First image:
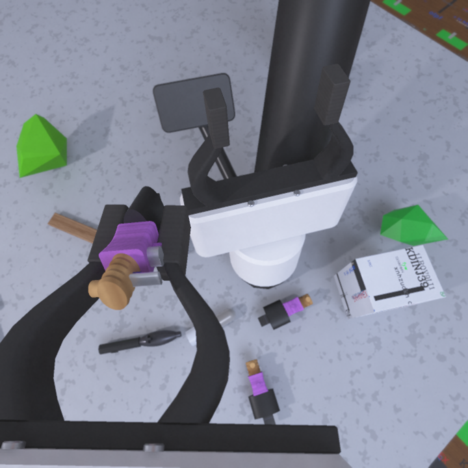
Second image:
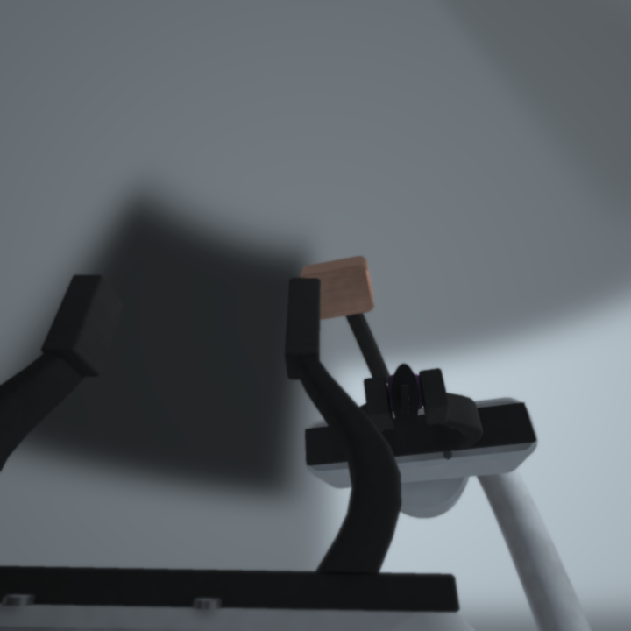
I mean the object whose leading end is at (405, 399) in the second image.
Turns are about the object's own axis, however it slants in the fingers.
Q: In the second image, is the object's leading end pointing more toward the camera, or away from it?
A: Toward
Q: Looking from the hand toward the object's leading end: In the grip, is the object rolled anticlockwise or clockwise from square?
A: Anticlockwise
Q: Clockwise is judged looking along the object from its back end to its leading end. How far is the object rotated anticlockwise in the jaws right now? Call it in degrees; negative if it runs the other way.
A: 7
